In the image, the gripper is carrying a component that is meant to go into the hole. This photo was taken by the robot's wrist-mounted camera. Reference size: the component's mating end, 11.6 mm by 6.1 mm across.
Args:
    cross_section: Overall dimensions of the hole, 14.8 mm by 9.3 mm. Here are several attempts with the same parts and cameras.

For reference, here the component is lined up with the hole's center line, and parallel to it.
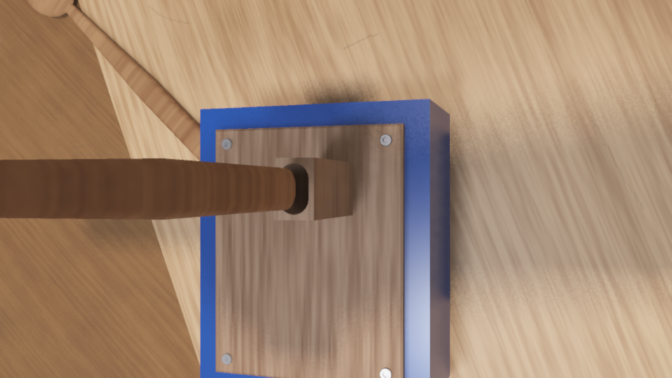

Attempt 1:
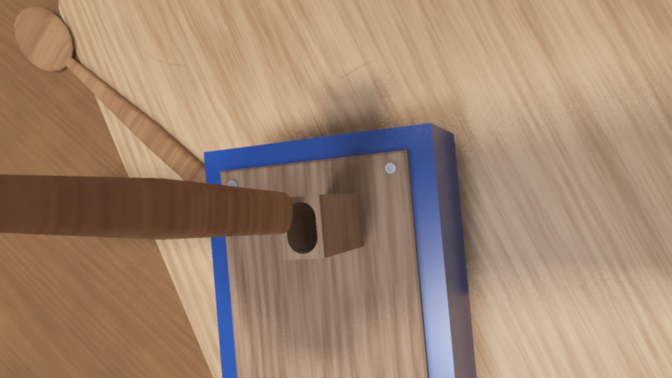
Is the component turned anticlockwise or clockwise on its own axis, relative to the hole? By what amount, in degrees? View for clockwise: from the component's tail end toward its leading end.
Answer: 5 degrees clockwise

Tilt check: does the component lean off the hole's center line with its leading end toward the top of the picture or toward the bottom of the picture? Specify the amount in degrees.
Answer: 3 degrees down

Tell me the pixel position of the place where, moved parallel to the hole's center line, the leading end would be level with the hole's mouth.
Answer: x=290, y=212

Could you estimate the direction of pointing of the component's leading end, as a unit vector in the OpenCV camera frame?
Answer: [0.31, 0.05, 0.95]

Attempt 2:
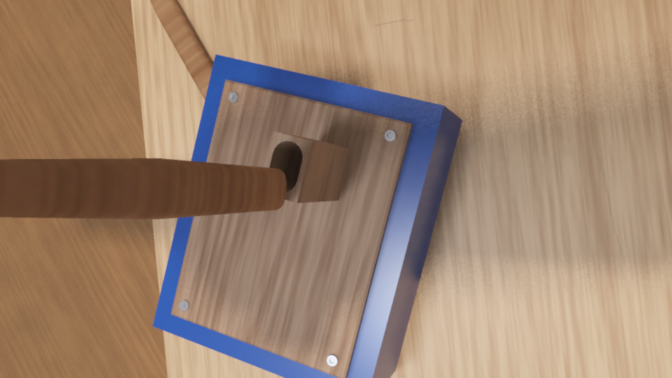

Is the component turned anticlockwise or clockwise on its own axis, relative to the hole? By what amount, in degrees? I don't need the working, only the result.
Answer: 10 degrees anticlockwise

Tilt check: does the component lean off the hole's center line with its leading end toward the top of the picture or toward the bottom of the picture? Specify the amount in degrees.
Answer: 0 degrees

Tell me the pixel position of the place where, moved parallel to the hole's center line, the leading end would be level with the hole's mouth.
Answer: x=280, y=189

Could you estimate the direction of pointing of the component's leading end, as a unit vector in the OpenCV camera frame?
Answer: [0.29, 0.00, 0.96]

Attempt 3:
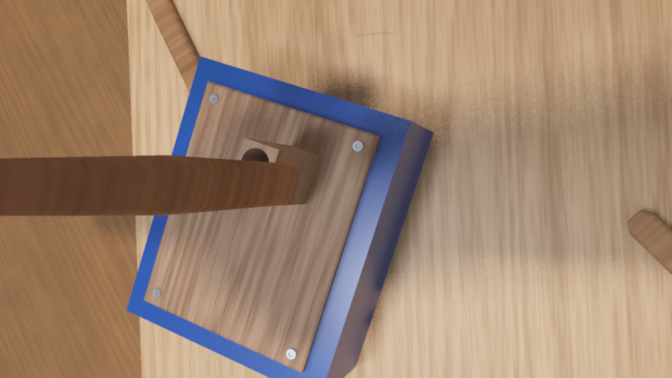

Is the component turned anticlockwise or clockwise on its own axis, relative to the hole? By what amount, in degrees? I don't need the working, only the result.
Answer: 3 degrees anticlockwise

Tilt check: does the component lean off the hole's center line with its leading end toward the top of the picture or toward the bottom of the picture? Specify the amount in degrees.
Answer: 1 degree up

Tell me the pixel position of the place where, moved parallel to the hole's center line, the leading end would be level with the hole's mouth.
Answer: x=301, y=184

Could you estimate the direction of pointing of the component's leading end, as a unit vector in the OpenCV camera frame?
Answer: [0.32, -0.01, 0.95]
